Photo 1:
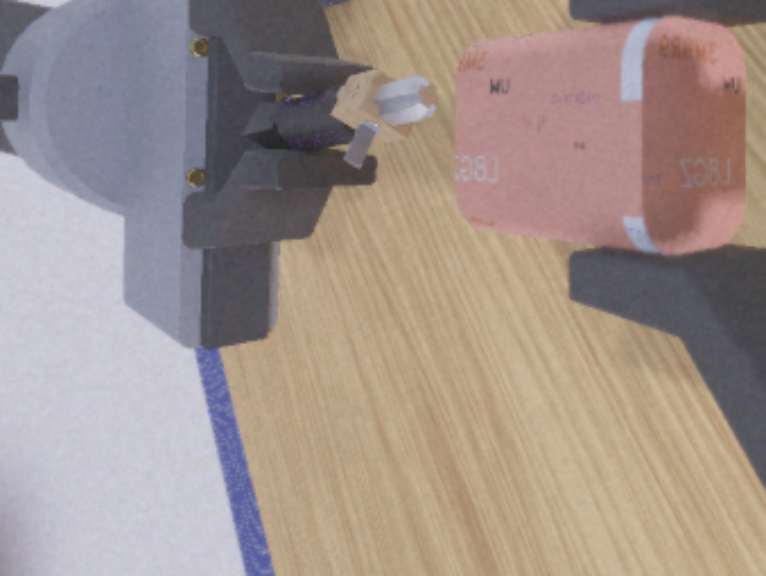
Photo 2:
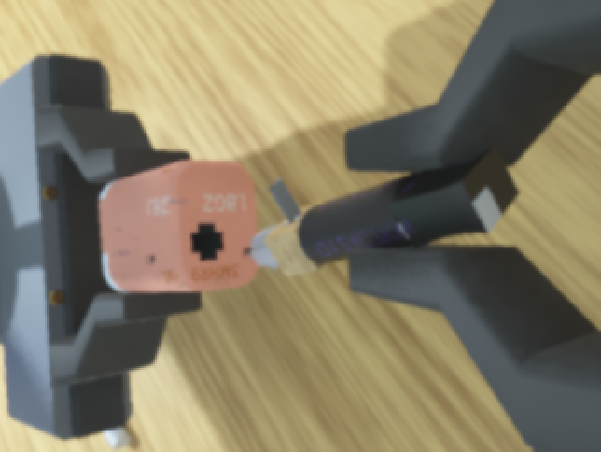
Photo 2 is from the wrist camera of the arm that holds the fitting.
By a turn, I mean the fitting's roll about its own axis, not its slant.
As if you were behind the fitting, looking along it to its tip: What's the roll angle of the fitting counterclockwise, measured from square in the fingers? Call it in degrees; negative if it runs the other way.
+30
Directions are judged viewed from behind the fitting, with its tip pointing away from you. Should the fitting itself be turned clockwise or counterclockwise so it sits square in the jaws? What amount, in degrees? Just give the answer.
30° clockwise
